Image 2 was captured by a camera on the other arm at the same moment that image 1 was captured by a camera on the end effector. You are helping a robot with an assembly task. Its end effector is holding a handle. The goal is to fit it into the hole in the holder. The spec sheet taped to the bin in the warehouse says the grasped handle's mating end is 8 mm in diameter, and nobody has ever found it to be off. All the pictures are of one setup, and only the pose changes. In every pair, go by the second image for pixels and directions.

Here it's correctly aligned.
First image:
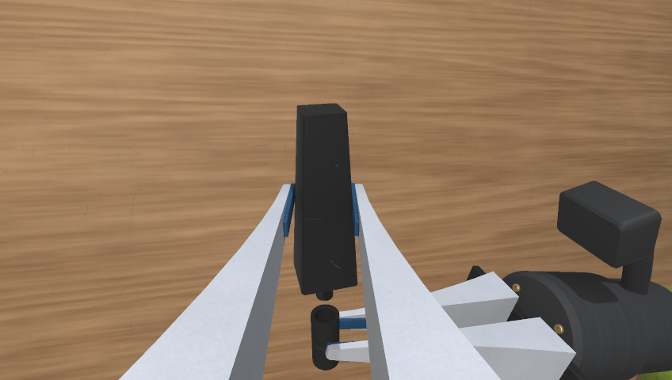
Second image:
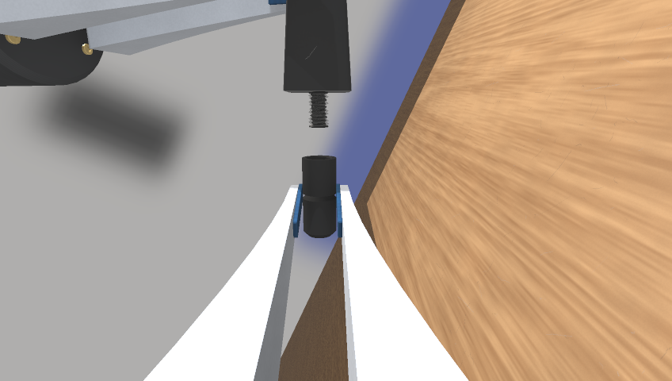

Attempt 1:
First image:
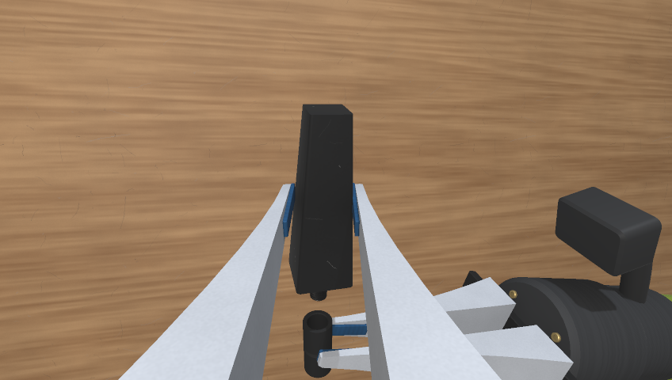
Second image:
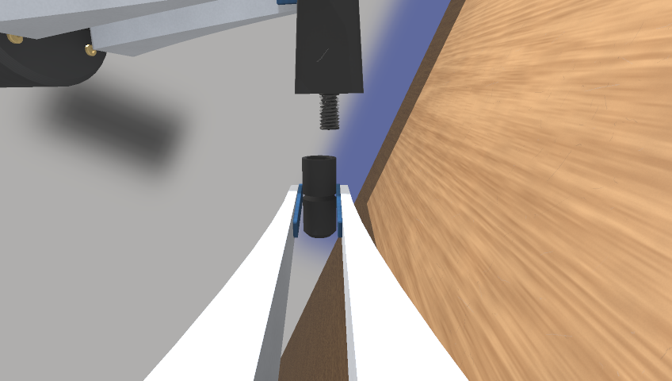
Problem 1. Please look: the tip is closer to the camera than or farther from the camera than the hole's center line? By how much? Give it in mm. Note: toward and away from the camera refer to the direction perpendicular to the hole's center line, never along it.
1.5 mm closer
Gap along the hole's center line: 11.4 mm

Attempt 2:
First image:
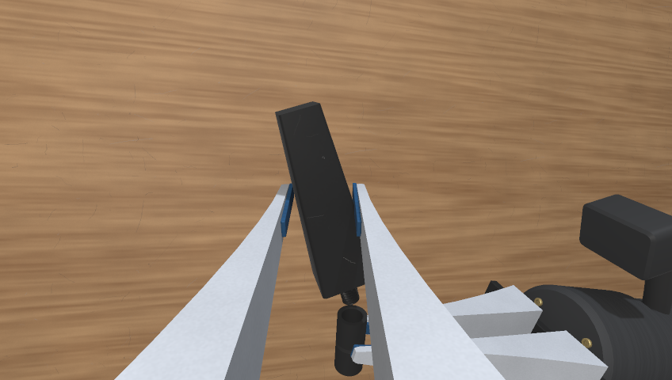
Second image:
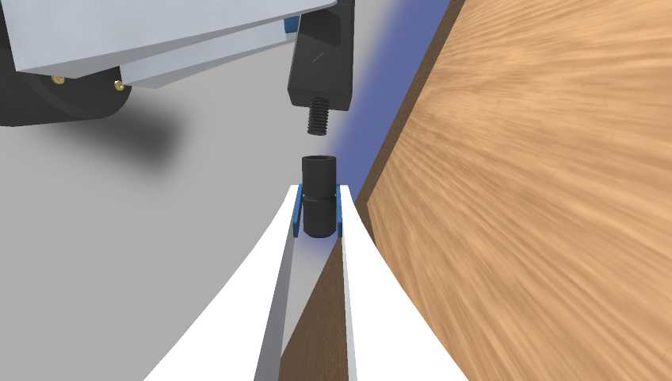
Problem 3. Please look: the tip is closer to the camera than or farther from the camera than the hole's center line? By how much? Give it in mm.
1.5 mm farther
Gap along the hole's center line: 9.3 mm

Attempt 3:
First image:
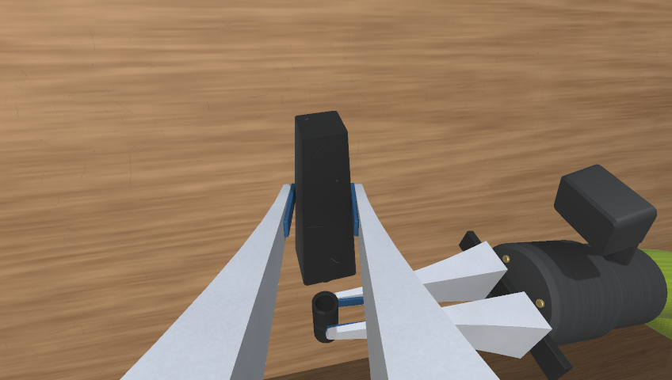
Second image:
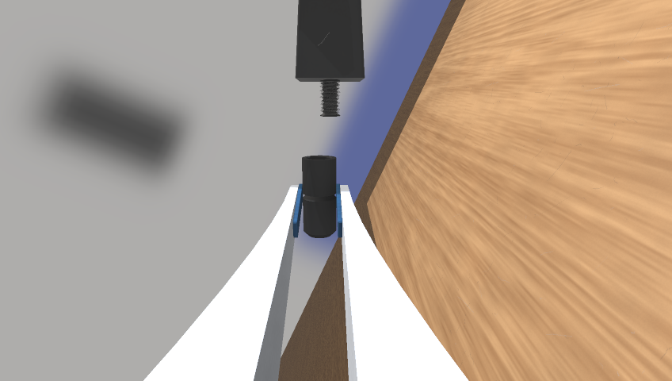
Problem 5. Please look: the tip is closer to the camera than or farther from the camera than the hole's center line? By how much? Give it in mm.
1.4 mm closer
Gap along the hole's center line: 16.1 mm

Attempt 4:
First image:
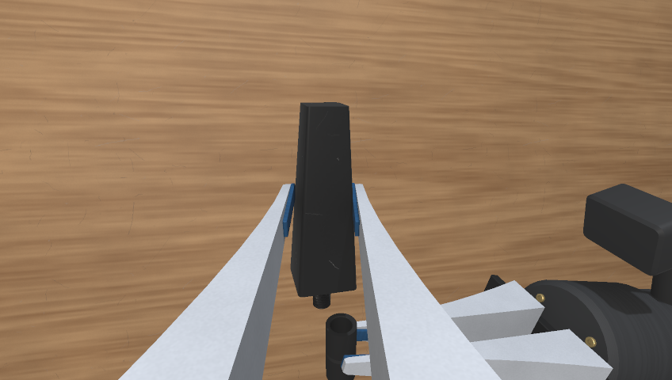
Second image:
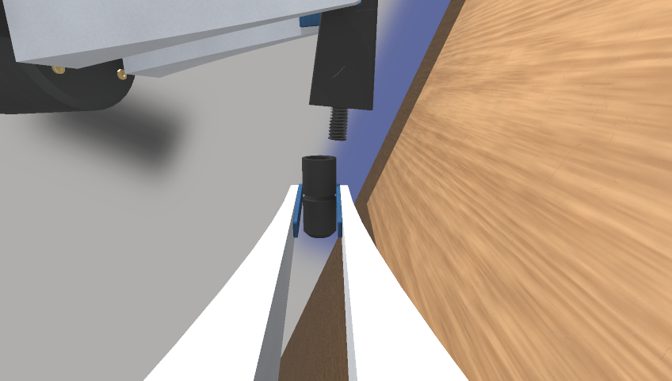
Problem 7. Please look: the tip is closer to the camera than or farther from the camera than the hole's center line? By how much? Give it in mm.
7.0 mm farther
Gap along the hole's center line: 6.6 mm
